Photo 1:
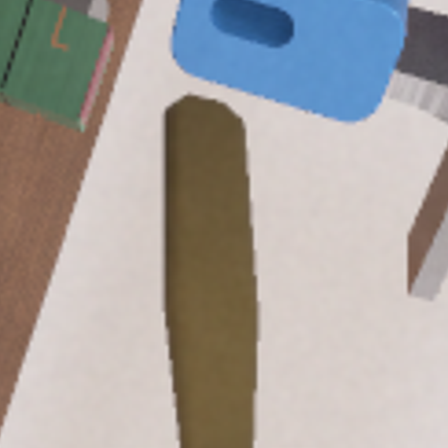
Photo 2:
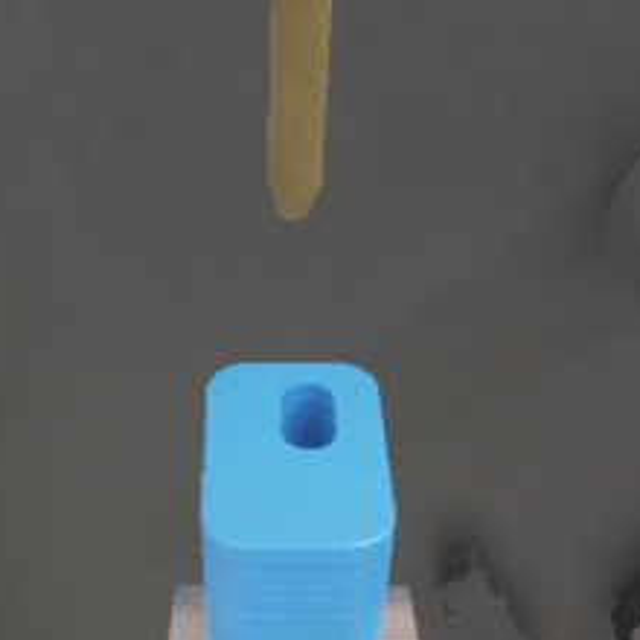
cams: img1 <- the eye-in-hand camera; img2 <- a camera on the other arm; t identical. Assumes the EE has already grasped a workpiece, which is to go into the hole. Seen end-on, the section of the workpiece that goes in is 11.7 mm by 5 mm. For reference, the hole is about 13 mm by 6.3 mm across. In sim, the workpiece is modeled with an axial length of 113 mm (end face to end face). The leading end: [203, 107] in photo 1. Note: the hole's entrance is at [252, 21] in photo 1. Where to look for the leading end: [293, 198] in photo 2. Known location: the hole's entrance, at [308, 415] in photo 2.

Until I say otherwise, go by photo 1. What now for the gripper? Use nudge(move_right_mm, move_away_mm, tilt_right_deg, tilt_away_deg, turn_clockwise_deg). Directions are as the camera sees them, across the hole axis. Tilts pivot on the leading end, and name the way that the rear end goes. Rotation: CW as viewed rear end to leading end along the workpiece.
nudge(3.6, -2.0, -10, 0, -1)
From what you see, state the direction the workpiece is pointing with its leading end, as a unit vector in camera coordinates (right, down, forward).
[-0.02, -0.78, 0.62]
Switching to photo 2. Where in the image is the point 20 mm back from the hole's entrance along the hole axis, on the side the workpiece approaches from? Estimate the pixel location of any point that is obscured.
[314, 244]
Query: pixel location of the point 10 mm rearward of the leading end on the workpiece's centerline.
[297, 99]
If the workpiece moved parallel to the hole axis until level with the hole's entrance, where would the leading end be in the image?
[289, 397]
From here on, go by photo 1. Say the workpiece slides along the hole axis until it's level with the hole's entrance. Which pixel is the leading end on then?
[226, 26]
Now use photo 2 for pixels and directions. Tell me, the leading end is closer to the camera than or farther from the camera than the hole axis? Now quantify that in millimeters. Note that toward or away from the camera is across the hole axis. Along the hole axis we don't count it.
3 mm farther
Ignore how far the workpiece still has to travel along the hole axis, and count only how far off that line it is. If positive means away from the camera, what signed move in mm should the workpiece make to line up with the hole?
-3 mm
